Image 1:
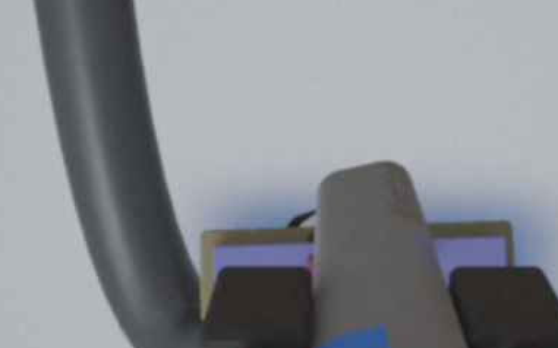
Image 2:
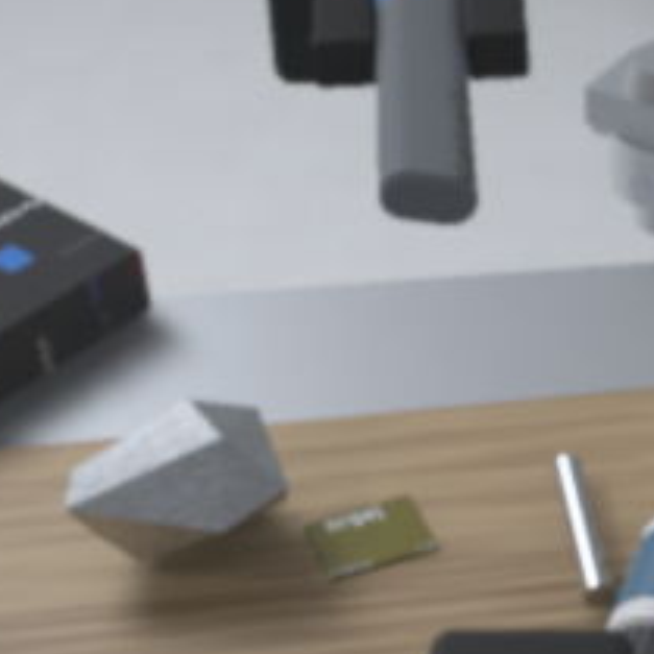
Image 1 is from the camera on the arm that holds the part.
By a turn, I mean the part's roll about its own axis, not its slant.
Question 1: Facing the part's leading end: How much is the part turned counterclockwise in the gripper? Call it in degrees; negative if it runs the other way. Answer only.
-12.9
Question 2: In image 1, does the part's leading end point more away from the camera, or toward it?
Away
